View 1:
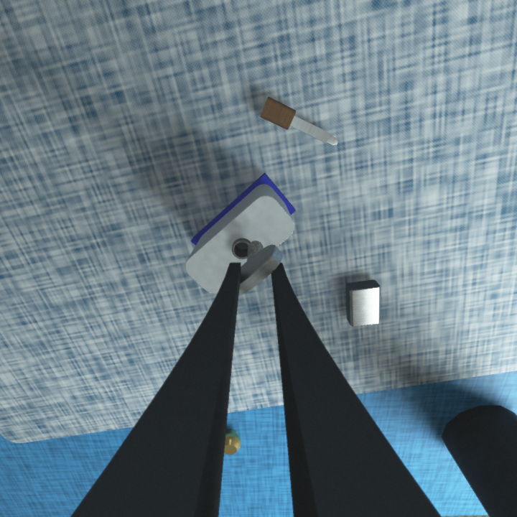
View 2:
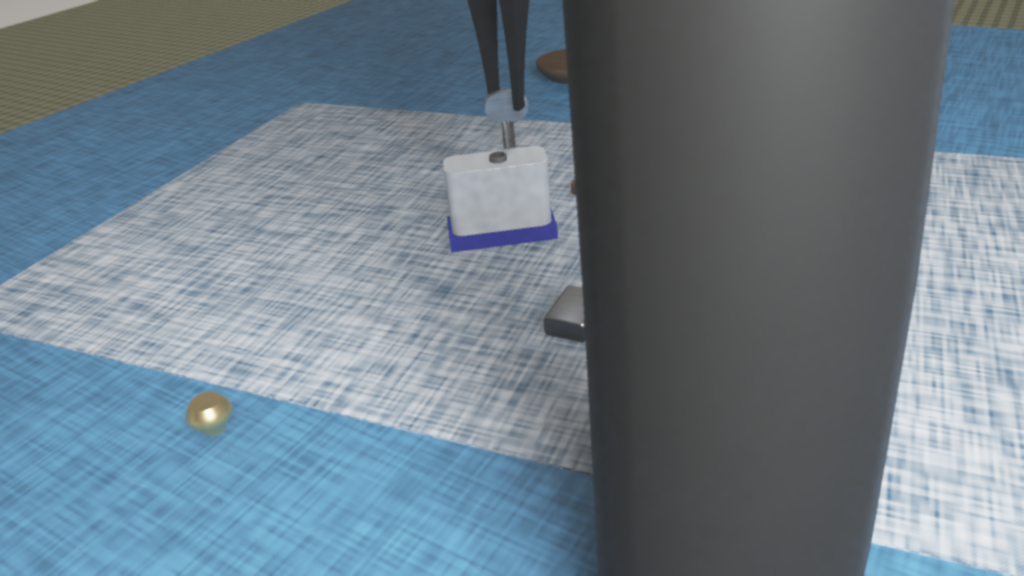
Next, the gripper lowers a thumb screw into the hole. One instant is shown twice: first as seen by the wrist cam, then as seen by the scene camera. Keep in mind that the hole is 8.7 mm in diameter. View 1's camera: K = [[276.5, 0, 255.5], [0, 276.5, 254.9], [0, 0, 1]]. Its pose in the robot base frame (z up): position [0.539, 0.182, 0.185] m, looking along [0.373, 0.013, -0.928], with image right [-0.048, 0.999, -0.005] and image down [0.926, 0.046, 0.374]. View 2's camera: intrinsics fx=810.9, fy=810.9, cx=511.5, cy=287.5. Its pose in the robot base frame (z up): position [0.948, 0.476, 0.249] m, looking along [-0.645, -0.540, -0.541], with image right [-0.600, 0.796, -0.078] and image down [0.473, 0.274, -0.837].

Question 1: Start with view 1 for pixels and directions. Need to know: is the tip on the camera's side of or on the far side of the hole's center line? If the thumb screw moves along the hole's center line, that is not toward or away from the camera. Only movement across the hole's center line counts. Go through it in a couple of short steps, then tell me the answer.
View 1: tip at (255, 247), hole at (242, 250)
View 2: tip at (509, 146), hole at (497, 154)
Let g be the gap along the axis, d the offset away from view 1's camera, and s the offset to the right in view 1
s ≈ 6.9 mm
In view 1 it looks -2.2 mm out along the axis: 0.36 g + 0.93 d - 0.06 s = -2.2
In view 2 it looks 4.1 mm out along the axis: 0.92 g - 0.29 d - 0.27 s = 4.1
Solving: g = 5.2 mm, d = -3.9 mm
Answer: camera's side
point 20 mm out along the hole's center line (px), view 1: (239, 265)
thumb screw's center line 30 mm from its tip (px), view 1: (255, 272)
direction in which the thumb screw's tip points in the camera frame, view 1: [0.00, -0.37, 0.93]
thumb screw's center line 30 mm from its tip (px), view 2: (505, 99)
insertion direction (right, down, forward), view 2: [0.08, 0.84, 0.54]
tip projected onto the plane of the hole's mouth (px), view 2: (510, 154)
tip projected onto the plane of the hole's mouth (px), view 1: (255, 244)
